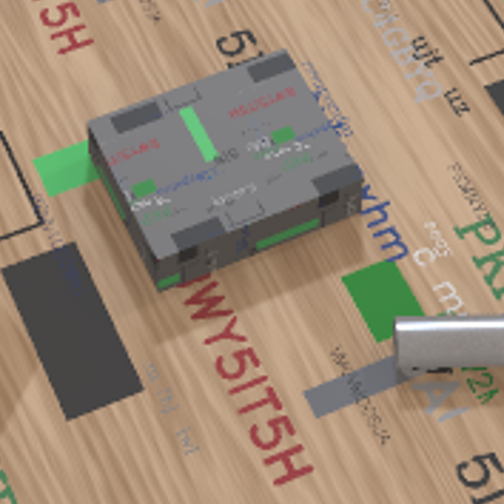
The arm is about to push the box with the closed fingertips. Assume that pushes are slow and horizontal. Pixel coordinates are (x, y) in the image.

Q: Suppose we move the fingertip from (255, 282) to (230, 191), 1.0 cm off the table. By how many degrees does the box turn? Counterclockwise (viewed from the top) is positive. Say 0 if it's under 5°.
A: 0
